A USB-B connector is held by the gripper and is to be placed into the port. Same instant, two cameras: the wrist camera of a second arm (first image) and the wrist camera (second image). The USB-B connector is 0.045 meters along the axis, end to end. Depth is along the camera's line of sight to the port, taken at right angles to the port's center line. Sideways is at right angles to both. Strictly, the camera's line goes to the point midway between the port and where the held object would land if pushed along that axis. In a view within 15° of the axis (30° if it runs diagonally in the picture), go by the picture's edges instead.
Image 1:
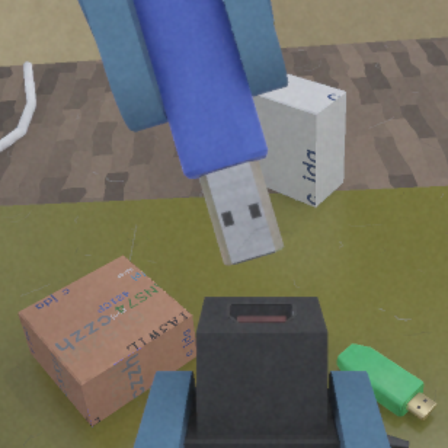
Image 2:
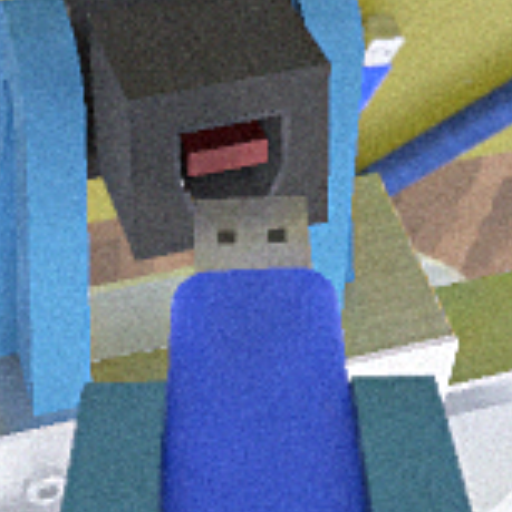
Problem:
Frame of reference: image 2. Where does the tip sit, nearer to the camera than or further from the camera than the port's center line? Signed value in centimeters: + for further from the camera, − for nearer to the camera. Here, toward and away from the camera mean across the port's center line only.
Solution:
0.1
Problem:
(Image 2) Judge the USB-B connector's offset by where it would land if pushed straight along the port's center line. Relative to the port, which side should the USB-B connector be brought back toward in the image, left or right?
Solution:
Right
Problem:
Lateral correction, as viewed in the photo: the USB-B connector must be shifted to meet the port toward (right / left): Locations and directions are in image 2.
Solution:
Right
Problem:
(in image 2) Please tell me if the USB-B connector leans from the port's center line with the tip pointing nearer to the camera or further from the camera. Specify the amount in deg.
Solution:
Further, 14 degrees
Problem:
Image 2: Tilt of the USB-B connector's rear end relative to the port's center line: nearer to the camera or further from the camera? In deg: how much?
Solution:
Nearer, 14 degrees
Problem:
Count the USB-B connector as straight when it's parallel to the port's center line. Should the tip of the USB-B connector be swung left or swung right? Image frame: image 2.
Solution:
It should be swung left.
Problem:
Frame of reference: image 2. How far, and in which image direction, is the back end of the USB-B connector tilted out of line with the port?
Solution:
12° to the left
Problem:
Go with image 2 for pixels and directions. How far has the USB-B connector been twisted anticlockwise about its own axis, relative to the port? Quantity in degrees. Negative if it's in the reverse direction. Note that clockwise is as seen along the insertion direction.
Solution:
1
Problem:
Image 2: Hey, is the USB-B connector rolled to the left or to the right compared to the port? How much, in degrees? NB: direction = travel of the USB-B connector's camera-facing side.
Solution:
Left, 1 degree
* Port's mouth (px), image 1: (261, 313)
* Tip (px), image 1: (254, 256)
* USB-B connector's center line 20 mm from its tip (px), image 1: (210, 108)
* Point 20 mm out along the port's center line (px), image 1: (261, 162)
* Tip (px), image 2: (252, 239)
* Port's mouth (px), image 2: (231, 163)
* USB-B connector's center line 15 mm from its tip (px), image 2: (257, 359)
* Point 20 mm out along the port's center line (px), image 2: (320, 333)
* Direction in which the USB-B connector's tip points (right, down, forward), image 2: [0.01, -0.34, 0.94]
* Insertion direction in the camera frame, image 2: [-0.28, -0.44, 0.85]
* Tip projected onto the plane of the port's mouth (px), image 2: (221, 177)
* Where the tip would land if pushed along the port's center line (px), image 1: (254, 315)
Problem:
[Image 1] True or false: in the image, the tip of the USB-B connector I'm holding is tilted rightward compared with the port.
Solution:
True
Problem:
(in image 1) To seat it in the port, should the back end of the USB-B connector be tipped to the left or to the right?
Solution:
right
